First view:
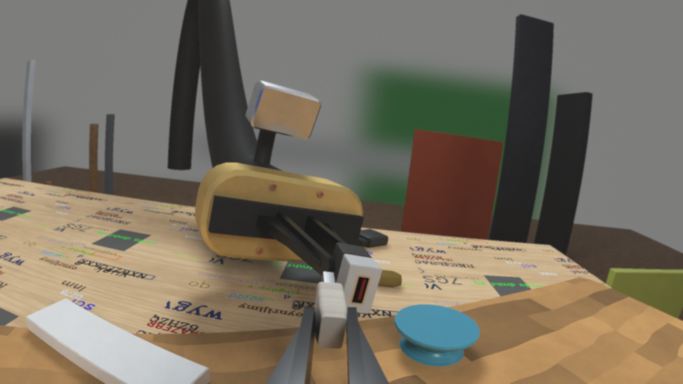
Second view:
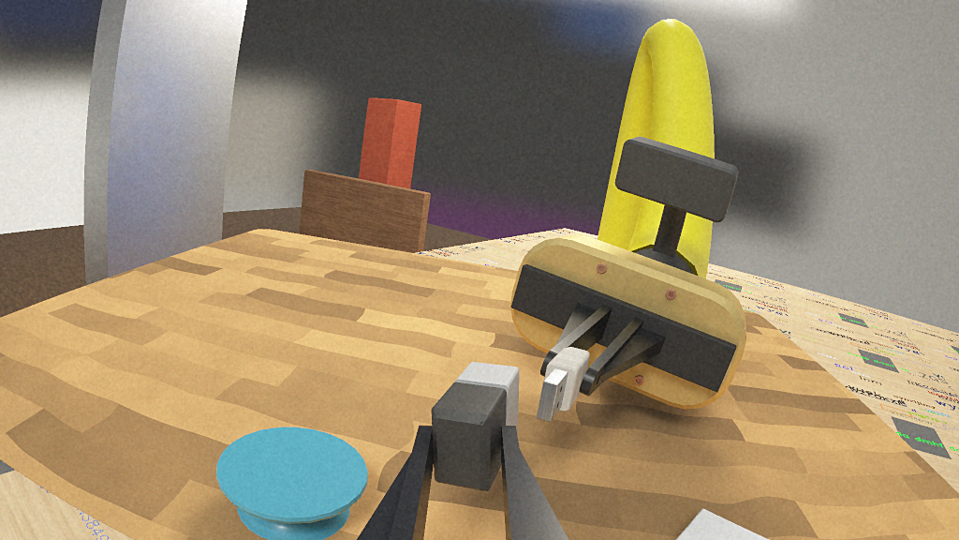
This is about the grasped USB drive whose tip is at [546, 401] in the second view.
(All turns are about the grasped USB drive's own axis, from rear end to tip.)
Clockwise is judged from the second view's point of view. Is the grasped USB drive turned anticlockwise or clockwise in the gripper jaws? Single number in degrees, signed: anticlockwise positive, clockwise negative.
8

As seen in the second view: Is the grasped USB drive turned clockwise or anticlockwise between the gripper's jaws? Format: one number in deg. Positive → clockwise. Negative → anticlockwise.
-8

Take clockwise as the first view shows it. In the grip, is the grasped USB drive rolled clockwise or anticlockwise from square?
clockwise
